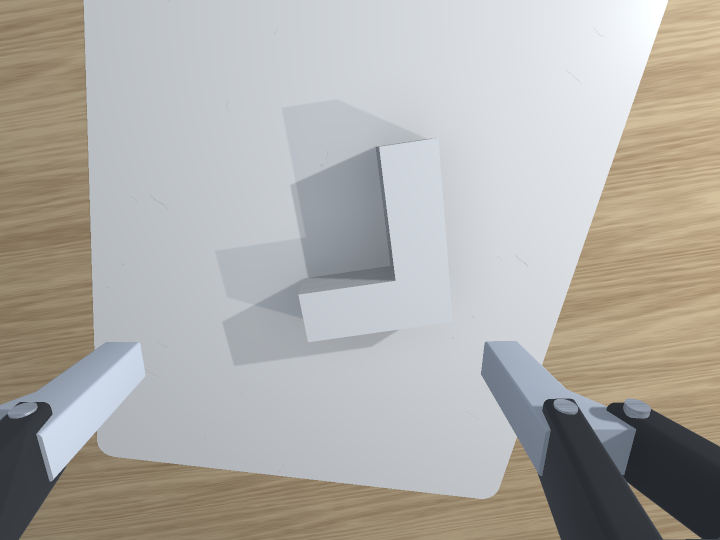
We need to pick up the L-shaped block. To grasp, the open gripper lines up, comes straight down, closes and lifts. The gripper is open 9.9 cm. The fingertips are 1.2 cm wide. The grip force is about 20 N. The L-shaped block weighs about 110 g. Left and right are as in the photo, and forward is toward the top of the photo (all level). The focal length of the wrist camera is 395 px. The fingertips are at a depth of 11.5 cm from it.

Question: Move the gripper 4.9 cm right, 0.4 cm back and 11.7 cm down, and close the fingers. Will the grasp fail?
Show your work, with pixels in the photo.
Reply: Open fingertips: [331, 260] and [501, 261]
Their height above the table: 1.2 cm
Way in: clear.
The fingers overlap it by 1.6 cm from their tips.
Width at the pads: 3.1 cm
Once gripped, the pads press on it about 10° from head-on.
Weight: about 110 g
Center of mass: [391, 259], 1.8 cm horizontally from the middle of where it's gripped
The pads can hold that.
Answer: No.
